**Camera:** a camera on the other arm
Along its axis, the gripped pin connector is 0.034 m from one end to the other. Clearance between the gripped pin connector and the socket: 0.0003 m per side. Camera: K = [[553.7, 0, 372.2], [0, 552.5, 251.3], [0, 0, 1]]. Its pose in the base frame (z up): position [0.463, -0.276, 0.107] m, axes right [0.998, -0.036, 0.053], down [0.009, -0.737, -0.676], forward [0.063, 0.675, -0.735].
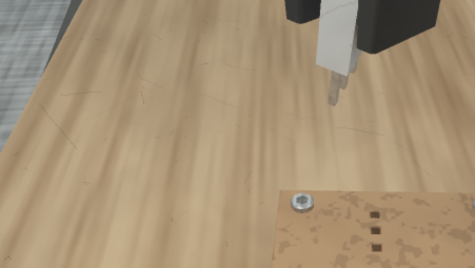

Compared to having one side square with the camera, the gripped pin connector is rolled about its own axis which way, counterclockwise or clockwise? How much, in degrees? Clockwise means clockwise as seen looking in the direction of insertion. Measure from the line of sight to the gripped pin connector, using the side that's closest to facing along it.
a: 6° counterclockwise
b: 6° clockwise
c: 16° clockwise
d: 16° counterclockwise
c

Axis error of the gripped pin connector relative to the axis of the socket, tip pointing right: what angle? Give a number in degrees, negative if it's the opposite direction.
-6

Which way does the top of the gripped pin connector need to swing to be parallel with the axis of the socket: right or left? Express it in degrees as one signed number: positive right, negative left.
-6

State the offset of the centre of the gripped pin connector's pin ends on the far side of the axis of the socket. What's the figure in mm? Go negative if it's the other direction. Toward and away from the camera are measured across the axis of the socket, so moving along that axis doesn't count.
14

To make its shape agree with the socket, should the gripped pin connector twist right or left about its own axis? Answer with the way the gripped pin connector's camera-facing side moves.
Right

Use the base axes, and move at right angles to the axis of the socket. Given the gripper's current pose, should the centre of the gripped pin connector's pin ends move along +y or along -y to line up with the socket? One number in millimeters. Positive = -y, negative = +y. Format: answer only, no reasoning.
15

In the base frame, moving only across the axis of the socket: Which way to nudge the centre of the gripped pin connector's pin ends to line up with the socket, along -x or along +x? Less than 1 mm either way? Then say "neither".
+x

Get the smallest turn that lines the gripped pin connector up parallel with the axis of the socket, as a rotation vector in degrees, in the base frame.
[-13, -5, 0]

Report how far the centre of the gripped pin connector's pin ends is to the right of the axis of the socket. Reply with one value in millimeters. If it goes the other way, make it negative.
-8

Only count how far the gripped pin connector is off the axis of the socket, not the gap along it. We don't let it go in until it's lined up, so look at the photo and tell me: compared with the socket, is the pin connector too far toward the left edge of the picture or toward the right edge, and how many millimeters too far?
Toward the left edge, 8 mm

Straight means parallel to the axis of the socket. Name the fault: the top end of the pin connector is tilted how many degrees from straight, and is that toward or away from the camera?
13 degrees toward the camera

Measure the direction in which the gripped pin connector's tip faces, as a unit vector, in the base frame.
[-0.09, 0.23, -0.97]

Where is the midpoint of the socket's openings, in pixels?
(376, 230)

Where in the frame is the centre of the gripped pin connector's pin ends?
(342, 86)

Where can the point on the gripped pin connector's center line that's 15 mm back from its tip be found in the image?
(351, 23)

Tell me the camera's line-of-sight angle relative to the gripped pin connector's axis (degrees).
46°

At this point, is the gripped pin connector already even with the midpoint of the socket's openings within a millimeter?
No

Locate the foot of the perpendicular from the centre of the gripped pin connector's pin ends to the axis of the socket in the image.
(384, 129)

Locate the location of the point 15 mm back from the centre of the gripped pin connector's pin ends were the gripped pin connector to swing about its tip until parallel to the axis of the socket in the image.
(343, 12)

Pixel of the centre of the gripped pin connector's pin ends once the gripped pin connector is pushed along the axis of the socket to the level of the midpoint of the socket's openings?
(341, 186)
